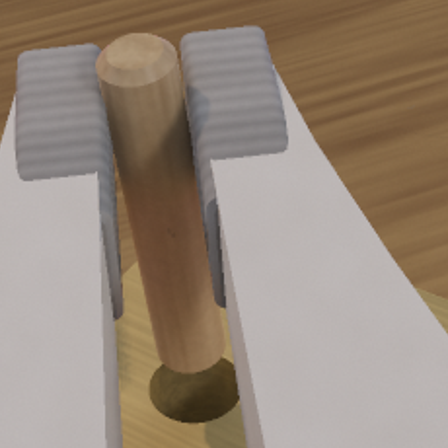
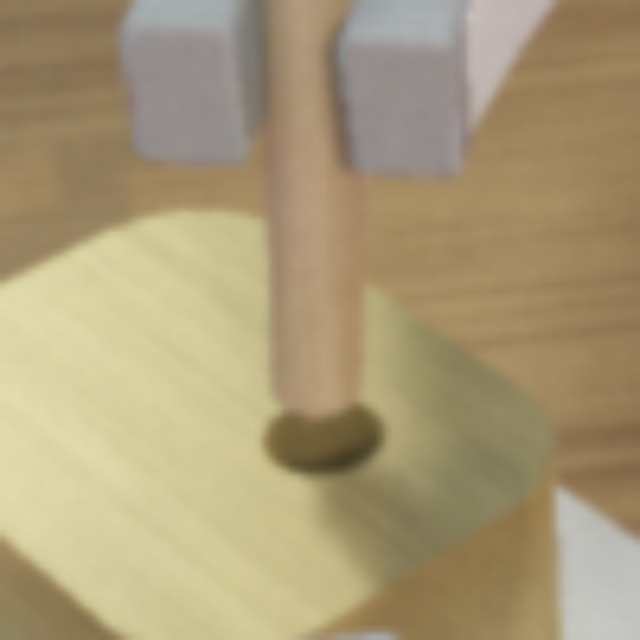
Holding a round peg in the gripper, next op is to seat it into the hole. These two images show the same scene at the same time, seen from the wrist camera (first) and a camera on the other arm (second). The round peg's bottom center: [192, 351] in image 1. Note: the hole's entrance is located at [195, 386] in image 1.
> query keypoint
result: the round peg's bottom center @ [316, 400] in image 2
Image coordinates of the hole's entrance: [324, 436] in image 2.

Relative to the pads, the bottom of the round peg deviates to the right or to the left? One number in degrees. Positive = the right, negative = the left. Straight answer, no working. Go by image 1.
4
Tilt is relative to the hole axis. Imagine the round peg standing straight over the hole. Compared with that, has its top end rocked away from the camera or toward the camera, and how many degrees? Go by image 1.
Toward the camera, 6 degrees.
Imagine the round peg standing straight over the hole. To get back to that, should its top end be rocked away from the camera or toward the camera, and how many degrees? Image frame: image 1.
Away from the camera, 6 degrees.
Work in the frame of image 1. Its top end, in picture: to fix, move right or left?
right
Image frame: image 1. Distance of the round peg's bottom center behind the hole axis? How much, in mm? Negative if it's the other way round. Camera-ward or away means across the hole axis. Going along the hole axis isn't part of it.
0.6
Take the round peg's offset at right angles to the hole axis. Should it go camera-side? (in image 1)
Yes.
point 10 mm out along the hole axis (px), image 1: [187, 300]
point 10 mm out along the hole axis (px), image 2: [310, 317]
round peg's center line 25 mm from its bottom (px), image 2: [313, 59]
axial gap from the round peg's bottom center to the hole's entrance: 3.6 mm
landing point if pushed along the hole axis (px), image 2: [321, 441]
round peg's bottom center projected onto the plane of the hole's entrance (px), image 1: [195, 381]
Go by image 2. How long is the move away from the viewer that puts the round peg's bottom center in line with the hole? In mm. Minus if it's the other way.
0.6
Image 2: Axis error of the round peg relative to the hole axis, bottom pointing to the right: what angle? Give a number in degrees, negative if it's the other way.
-5
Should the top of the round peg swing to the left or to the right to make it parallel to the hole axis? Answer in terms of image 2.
left
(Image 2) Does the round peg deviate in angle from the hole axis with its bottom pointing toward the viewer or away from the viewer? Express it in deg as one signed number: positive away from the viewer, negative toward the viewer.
-5
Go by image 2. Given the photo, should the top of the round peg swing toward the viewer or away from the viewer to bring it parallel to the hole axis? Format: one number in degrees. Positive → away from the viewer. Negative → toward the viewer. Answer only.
-5
